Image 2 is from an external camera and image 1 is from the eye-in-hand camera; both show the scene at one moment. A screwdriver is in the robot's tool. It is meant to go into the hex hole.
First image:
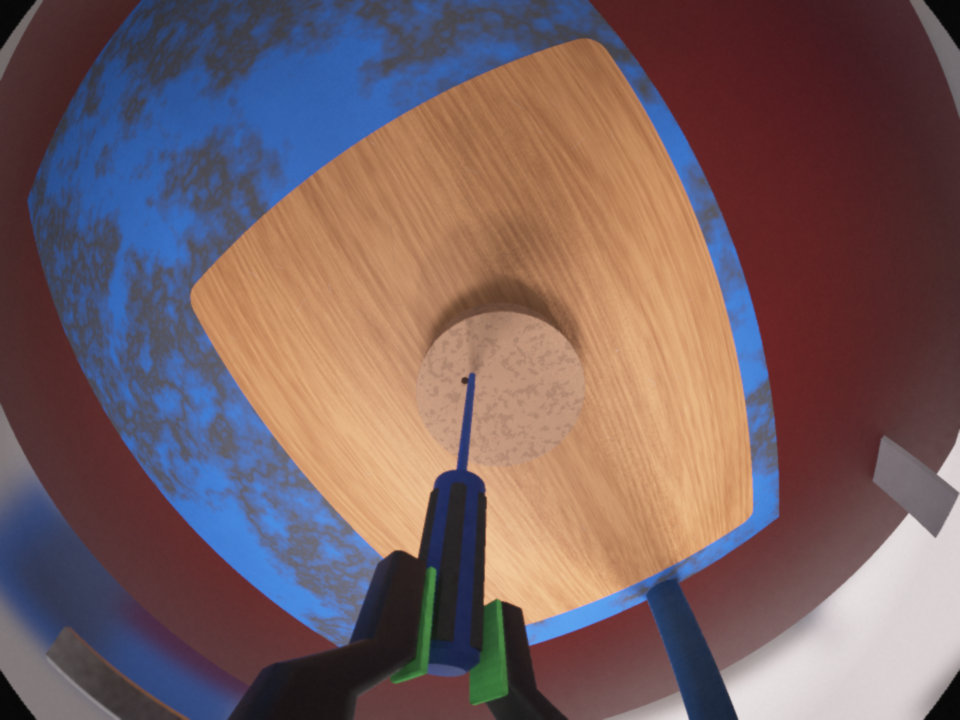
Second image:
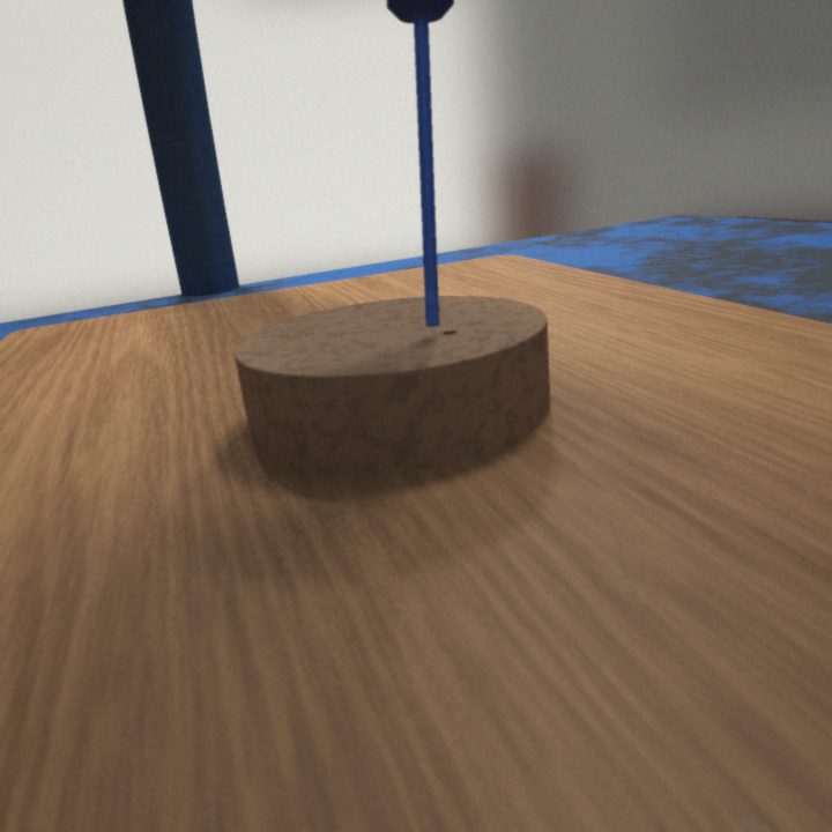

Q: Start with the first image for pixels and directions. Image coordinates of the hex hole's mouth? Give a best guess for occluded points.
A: (465, 380)
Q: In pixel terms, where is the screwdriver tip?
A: (472, 375)
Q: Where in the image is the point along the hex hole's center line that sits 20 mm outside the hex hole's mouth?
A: (463, 395)
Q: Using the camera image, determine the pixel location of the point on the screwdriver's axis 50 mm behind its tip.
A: (466, 430)
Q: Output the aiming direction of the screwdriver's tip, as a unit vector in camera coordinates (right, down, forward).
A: [0.03, -0.42, 0.91]
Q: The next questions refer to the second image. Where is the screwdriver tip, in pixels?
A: (432, 326)
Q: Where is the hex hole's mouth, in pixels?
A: (449, 332)
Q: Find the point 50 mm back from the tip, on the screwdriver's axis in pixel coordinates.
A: (425, 142)
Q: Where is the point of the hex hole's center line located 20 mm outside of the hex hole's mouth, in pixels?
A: (443, 264)
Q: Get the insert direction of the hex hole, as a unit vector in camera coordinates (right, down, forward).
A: [0.10, 0.93, 0.35]
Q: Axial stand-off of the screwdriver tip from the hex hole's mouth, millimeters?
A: 3.4 mm
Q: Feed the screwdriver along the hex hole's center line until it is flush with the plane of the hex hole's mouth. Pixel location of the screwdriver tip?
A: (433, 337)
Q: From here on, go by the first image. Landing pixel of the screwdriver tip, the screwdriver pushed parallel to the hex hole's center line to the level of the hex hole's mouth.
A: (472, 373)
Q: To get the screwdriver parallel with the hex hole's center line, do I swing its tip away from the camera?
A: yes
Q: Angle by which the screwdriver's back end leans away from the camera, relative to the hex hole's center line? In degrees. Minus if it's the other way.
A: 6.2
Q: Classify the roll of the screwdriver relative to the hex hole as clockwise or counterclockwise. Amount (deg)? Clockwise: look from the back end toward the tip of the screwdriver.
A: Unclear from this view: probably between 21.0° clockwise and 14.0° counterclockwise. A closer look or another angle would help.
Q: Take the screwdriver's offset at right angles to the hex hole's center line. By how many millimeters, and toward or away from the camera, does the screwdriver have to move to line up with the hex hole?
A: 4.7 mm away from the camera.
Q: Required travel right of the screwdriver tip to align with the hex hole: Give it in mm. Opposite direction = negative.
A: -3.7
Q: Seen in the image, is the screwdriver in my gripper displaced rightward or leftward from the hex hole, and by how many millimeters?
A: Rightward, 3.7 mm
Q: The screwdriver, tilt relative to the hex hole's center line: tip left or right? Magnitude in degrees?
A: right, 1.7°
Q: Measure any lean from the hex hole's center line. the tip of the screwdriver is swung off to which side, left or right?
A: right
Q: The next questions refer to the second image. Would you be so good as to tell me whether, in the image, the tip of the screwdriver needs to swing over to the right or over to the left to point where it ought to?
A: It needs to swing 3.2° over to the right.
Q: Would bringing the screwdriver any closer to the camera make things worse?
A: Yes
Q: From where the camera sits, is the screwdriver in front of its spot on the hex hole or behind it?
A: in front
